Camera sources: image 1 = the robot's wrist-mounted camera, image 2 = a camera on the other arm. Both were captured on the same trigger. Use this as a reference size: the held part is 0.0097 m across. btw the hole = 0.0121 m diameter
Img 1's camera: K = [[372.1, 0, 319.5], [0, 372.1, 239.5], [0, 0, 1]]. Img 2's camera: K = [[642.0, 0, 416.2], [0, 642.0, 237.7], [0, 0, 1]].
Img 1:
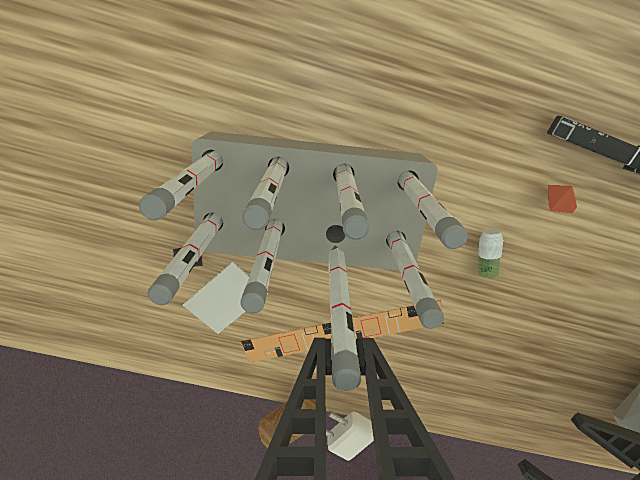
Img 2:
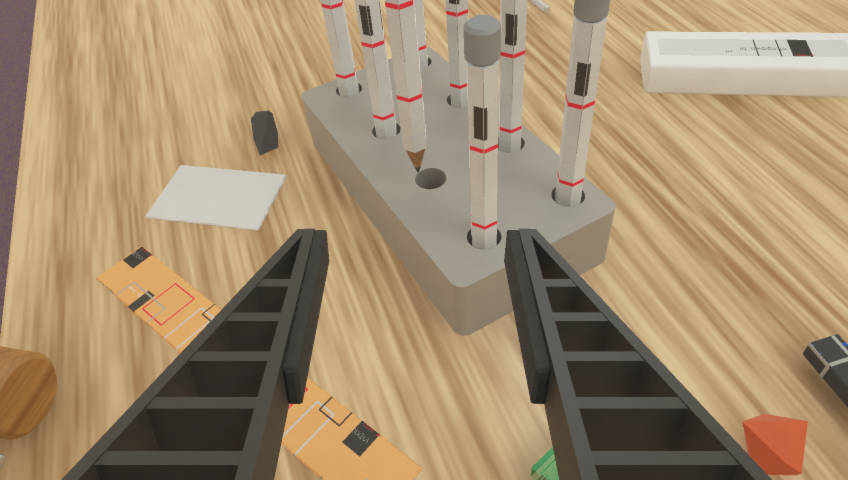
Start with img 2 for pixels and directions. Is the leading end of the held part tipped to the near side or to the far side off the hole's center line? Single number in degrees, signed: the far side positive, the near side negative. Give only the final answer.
0
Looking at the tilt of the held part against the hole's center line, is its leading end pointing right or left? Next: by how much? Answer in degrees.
0 degrees
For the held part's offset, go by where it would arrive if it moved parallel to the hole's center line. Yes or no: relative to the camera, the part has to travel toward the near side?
No
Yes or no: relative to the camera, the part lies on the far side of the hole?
No
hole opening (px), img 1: [335, 234]
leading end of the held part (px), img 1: [335, 246]
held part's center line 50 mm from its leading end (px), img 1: [339, 290]
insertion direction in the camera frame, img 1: [0.00, -0.41, 0.91]
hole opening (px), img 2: [430, 178]
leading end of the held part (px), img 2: [418, 171]
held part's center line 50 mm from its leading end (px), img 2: [405, 53]
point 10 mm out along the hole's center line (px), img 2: [428, 158]
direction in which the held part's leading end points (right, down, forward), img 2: [0.08, 0.68, 0.73]
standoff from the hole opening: 6.2 mm
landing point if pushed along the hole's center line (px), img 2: [419, 183]
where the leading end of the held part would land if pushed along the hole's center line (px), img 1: [334, 241]
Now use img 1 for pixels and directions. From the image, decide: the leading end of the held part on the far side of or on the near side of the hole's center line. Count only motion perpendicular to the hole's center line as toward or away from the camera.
far side
